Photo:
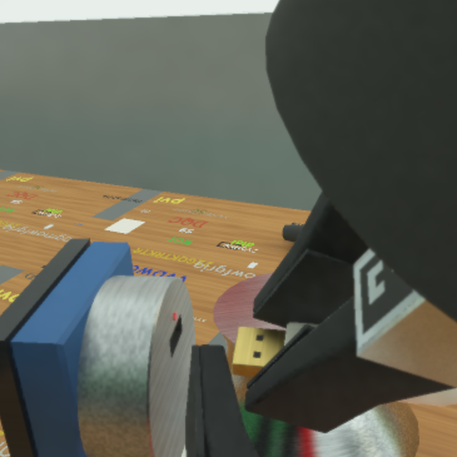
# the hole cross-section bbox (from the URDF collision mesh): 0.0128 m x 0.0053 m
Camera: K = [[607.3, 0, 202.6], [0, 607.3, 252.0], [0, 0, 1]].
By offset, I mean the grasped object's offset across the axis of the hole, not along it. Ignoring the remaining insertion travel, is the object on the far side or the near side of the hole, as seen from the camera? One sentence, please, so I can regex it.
It is on the far side.
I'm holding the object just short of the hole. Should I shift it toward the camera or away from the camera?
I should shift it toward the camera.
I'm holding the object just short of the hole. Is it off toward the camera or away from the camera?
It's off away from the camera.
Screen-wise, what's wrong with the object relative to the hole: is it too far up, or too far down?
It's too far down on the screen.
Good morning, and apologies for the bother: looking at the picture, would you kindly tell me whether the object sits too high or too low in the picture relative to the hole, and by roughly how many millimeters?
Too low, by 3 mm
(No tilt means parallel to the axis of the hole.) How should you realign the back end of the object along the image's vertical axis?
Tilt it up
